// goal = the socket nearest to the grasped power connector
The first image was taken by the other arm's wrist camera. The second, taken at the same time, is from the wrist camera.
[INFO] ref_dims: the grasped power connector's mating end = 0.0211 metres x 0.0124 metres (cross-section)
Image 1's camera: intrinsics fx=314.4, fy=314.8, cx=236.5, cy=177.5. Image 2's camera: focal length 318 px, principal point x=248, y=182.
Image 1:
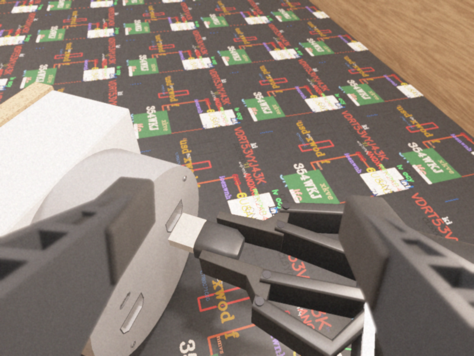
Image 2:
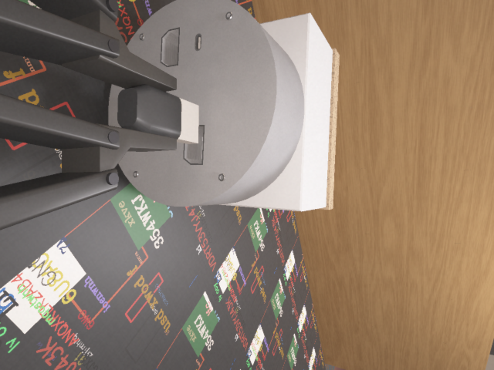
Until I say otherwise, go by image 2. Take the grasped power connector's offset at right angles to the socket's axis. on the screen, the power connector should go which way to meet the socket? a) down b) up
a
